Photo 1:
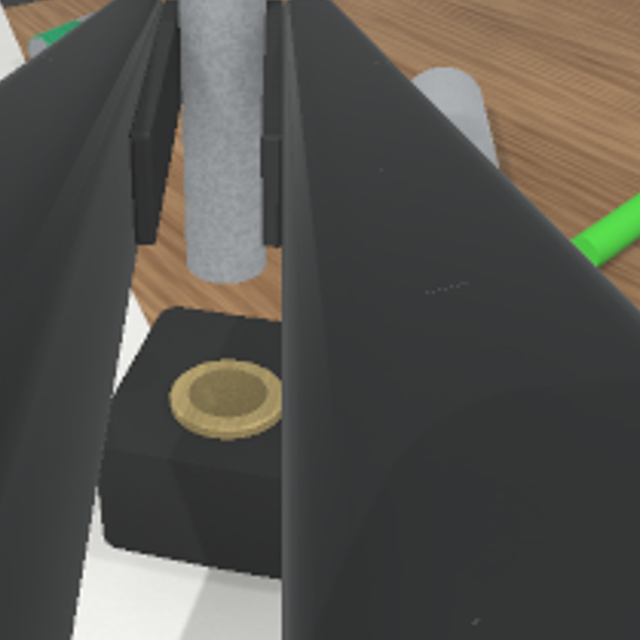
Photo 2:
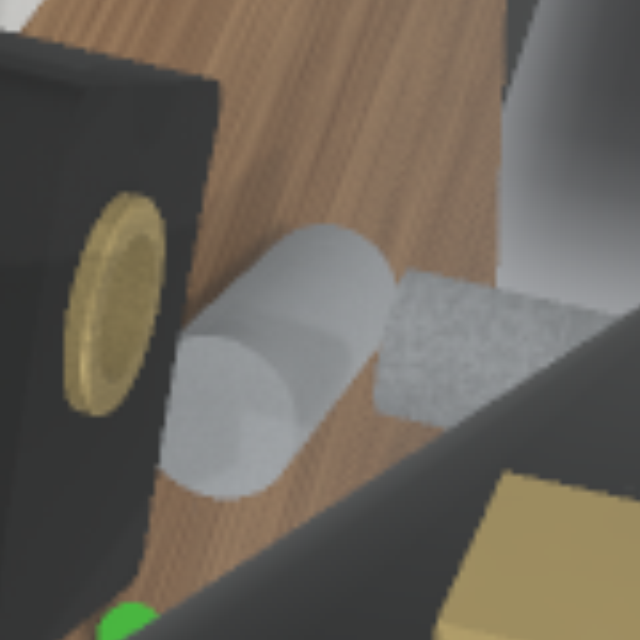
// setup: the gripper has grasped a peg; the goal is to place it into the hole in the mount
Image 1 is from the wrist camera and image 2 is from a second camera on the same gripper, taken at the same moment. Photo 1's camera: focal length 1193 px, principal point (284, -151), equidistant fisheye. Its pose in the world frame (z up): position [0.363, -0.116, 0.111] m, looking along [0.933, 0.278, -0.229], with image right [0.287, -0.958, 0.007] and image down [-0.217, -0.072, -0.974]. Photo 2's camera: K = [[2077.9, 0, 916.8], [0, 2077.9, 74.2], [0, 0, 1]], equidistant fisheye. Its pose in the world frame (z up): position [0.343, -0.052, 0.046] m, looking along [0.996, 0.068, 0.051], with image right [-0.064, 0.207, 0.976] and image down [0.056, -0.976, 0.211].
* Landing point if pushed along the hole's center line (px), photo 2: (152, 282)
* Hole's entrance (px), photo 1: (227, 392)
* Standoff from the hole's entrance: 19.2 mm
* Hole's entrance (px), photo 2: (127, 308)
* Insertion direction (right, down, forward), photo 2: [-0.98, -0.21, -0.05]
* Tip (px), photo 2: (394, 340)
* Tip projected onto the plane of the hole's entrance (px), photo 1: (228, 369)
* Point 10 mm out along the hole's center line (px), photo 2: (255, 340)
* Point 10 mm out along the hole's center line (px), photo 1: (226, 337)
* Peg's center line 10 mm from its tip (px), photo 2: (525, 370)
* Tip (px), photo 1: (226, 261)
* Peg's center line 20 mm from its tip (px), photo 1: (224, 134)
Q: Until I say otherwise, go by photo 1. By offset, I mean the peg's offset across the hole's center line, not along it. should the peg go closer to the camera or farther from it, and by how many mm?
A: closer to the camera, 5.5 mm
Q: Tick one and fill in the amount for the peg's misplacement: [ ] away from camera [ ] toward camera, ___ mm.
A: Away from camera, 5.5 mm
